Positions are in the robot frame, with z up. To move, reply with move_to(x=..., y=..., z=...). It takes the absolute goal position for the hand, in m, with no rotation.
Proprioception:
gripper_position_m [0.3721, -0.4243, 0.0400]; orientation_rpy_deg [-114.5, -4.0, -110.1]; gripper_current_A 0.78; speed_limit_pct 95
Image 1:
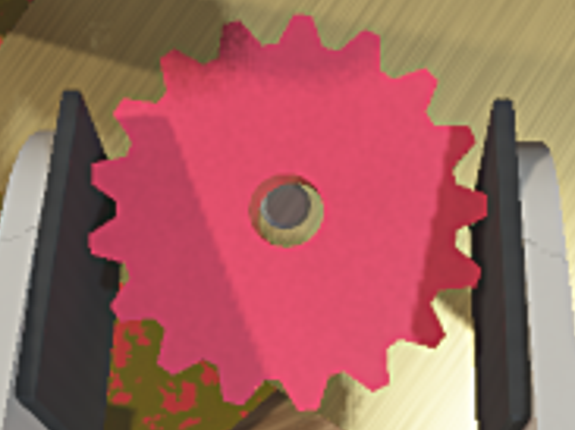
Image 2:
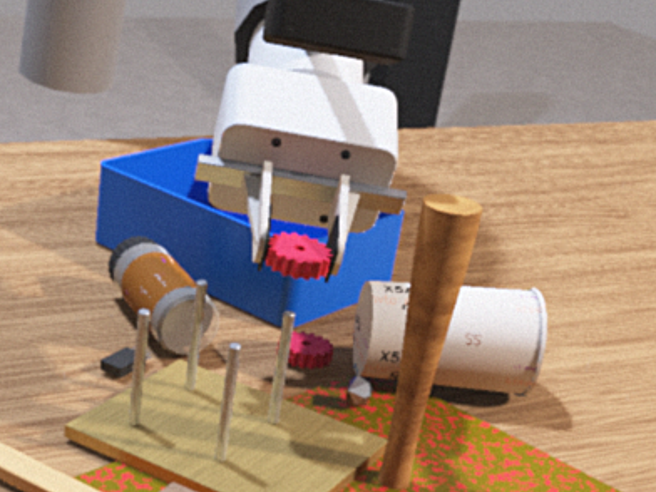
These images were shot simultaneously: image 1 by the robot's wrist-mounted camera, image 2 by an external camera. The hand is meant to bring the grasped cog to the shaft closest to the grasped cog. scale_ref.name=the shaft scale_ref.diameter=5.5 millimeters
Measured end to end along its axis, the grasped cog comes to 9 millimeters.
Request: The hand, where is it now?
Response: [0.3721, -0.4243, 0.0400]
